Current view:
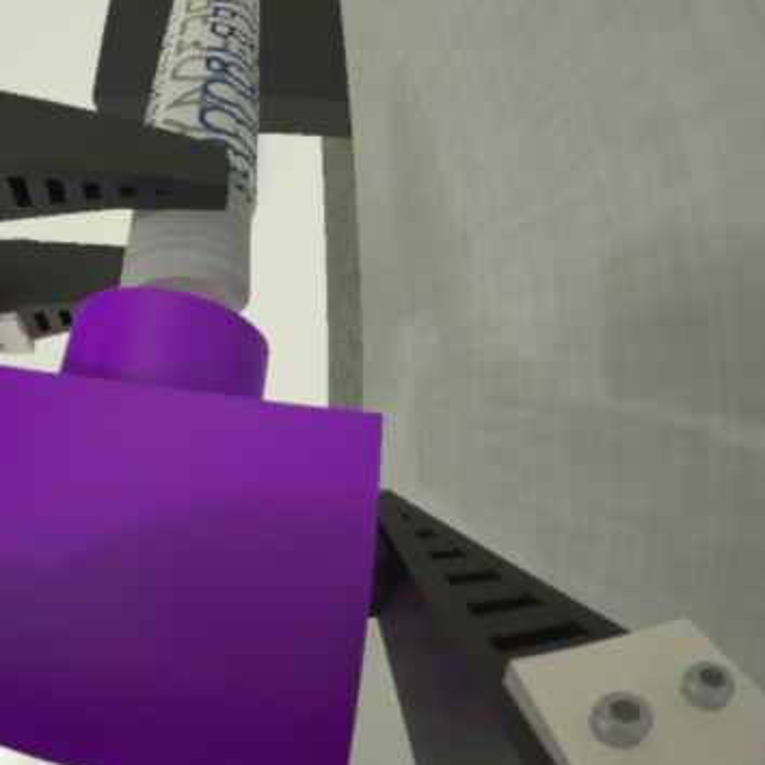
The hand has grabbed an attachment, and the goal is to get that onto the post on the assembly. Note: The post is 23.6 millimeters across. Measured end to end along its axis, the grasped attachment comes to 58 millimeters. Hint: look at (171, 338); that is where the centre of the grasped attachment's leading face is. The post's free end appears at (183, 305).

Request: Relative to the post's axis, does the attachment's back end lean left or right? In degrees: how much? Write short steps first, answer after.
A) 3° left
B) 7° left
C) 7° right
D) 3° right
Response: Leading end at (171, 338)
50 mm back along its center line: (112, 669)
If it were straight, that would be at (155, 675)
The difference has a component of 43.8 px left
At about 7.35 px/mm, that's 43.8 / 7.35 = 6.0 mm
Its back end leans asin(6.0 / 50) = 7° that way, so its leading end points right
Answer: B

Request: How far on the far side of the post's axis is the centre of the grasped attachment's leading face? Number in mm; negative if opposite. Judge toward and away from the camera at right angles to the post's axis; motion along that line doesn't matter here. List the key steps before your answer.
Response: Leading end at (171, 338), post at (183, 305)
Gap along the axis ≈ 10.4 mm
Pushed straight on, it lands at (176, 282)
Its miss has a component of 23.2 px closer to the camera
Scale that way ≈ 2.94 px/mm
Offset = 23.2 / 2.94 = 7.9 mm
Answer: -7.9

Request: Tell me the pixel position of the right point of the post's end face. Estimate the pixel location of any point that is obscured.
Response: (237, 310)

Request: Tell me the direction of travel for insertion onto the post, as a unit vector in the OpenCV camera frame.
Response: [0.01, -0.92, 0.40]

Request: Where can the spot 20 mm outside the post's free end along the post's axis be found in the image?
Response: (176, 413)

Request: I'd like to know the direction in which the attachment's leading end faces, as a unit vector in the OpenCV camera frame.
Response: [0.12, -0.90, 0.41]

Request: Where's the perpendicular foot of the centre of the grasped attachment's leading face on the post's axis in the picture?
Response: (179, 359)

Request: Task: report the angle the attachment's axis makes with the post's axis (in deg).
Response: 7°
